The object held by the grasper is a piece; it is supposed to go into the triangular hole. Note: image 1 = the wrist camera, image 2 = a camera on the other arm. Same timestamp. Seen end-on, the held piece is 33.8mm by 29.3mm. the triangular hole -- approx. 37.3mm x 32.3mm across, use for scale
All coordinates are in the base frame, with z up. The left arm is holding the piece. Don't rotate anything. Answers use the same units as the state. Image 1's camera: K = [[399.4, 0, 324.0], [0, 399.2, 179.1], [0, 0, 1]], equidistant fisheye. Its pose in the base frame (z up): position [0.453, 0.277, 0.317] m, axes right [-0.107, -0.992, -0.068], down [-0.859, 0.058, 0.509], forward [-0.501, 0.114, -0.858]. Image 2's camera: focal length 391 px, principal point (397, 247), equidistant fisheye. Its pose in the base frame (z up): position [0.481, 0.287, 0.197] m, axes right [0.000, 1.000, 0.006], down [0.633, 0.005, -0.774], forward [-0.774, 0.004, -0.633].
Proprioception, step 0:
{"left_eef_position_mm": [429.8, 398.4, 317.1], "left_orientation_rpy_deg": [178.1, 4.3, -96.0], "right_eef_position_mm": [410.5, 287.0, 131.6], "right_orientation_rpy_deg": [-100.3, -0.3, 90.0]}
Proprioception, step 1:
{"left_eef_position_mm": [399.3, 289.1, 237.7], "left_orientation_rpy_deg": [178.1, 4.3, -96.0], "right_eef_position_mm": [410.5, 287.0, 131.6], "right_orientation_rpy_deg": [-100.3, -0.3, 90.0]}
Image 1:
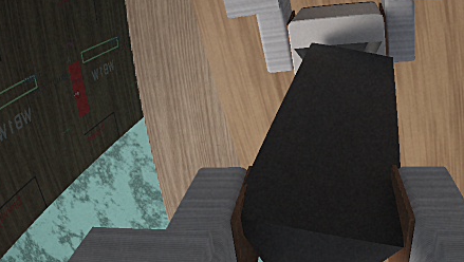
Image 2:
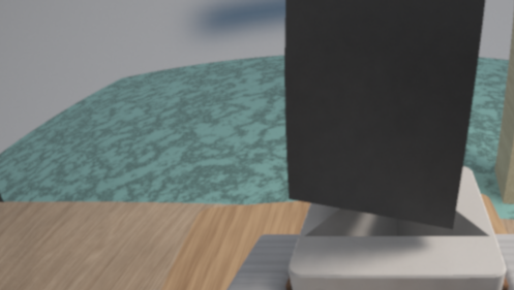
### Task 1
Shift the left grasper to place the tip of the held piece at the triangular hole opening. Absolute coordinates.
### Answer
[399.6, 292.7, 234.1]

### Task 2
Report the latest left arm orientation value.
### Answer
[178.1, 4.3, -96.0]

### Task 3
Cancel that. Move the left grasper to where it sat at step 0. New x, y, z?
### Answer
[429.8, 398.4, 317.1]
